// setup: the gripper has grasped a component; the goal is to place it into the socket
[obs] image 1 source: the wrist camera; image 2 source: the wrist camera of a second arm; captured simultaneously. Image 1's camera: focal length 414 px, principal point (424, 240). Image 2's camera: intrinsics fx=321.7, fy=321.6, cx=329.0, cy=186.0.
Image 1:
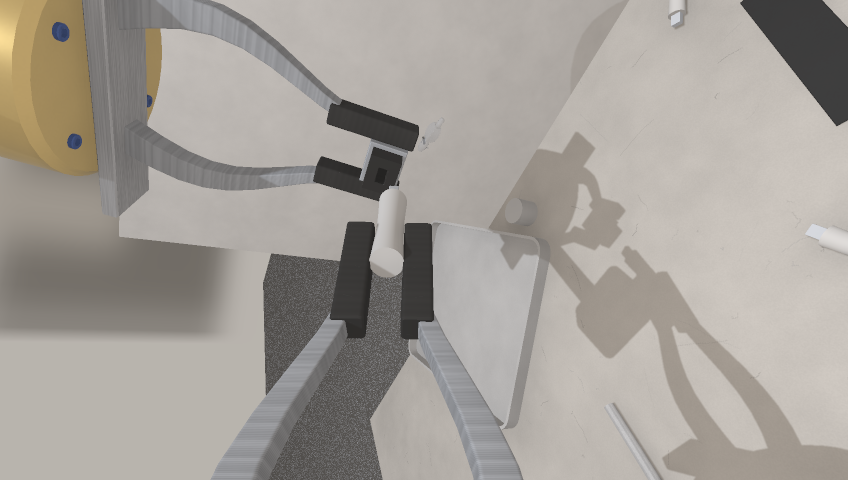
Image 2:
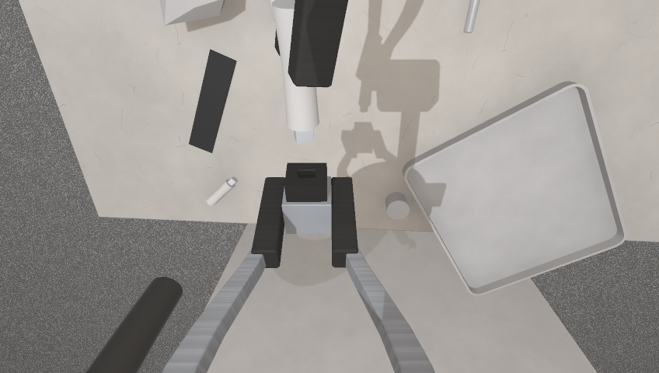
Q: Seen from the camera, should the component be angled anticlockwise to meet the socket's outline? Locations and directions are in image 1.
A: No
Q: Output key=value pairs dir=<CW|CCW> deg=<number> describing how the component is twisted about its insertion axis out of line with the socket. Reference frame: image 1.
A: dir=CCW deg=18
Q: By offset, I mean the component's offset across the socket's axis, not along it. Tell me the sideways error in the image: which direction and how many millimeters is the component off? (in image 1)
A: Right, 5.3 mm
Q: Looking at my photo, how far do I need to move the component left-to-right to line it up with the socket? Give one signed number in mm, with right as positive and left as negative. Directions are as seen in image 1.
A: -5.3 mm
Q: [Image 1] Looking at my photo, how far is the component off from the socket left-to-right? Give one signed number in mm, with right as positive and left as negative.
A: +5.3 mm
